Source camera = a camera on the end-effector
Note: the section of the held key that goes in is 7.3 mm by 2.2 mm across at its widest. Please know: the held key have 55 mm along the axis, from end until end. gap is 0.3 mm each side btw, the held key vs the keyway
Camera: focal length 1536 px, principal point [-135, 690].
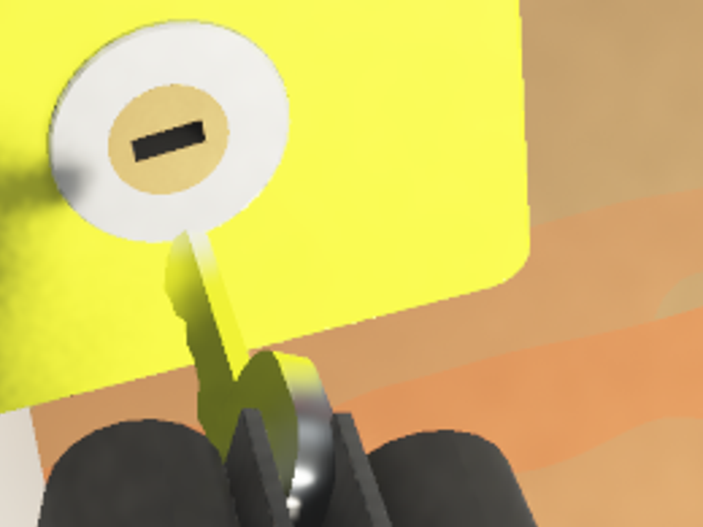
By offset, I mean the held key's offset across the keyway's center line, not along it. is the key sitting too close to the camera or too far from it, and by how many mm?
too far from the camera, 1.1 mm
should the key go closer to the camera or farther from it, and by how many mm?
closer to the camera, 1.1 mm
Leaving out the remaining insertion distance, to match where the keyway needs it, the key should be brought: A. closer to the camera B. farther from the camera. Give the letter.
A
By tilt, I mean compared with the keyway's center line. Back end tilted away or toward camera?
toward
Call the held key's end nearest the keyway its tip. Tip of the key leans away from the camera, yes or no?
Yes
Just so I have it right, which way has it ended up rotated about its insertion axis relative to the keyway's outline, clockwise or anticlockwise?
Anticlockwise
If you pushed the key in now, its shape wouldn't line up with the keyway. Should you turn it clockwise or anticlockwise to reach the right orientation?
Turn it clockwise.
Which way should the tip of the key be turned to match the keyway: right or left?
Right
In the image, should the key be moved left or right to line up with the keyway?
Right
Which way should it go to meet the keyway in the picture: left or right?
Right
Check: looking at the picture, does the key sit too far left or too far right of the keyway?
Too far left
